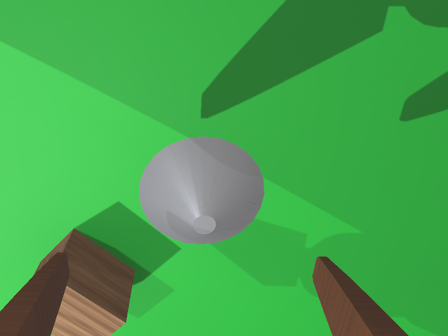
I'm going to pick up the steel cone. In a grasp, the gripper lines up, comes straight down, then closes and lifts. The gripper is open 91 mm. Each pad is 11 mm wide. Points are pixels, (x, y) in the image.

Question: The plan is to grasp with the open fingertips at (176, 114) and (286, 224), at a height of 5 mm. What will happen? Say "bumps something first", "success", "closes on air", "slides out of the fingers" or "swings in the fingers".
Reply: slides out of the fingers
